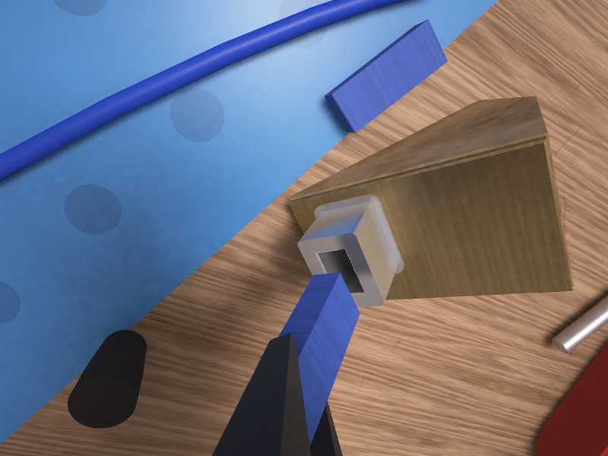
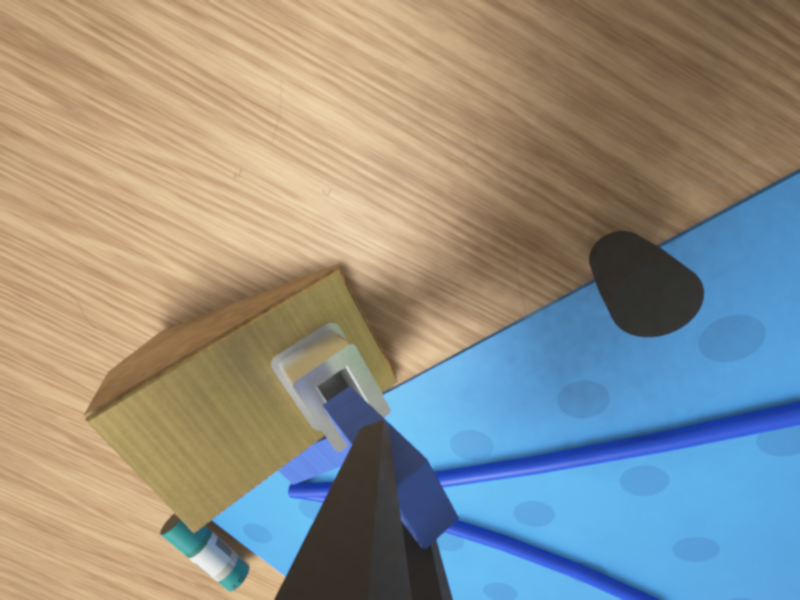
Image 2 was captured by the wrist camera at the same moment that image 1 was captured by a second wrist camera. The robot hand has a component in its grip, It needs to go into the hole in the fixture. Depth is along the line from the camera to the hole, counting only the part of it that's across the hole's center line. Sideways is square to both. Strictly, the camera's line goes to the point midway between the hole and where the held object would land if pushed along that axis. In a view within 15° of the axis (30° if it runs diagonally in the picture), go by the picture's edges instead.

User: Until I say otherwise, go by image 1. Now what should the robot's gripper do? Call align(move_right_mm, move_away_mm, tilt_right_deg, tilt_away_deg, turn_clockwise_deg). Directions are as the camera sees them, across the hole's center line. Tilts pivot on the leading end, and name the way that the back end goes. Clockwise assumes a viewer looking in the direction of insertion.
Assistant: align(-1.8, 1.4, -2, -2, -1)
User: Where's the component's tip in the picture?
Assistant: [337, 293]
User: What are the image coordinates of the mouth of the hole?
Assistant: [340, 273]
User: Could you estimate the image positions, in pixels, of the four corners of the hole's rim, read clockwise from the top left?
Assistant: [316, 254], [344, 250], [363, 293], [336, 295]
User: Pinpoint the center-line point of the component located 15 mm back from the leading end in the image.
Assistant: [316, 337]
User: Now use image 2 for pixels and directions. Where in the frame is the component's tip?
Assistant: [349, 417]
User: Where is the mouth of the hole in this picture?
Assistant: [345, 398]
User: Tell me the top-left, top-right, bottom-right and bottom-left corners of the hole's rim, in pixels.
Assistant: [317, 387], [346, 367], [370, 409], [344, 429]
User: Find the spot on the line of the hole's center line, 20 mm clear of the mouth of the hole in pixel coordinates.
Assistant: [375, 432]
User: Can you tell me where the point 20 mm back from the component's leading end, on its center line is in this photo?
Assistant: [382, 455]
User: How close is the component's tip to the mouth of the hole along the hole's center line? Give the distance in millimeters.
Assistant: 8.6 mm
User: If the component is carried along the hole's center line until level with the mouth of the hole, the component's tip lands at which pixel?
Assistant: [337, 403]
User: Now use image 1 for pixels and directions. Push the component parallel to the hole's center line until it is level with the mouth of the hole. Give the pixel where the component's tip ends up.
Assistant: [347, 273]
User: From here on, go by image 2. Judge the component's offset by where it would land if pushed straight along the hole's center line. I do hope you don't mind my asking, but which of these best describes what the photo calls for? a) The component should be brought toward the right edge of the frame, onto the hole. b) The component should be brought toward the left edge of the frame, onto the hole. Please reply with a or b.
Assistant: a
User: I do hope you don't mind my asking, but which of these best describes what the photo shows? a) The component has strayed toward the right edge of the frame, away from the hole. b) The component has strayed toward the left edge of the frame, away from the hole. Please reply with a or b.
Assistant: b
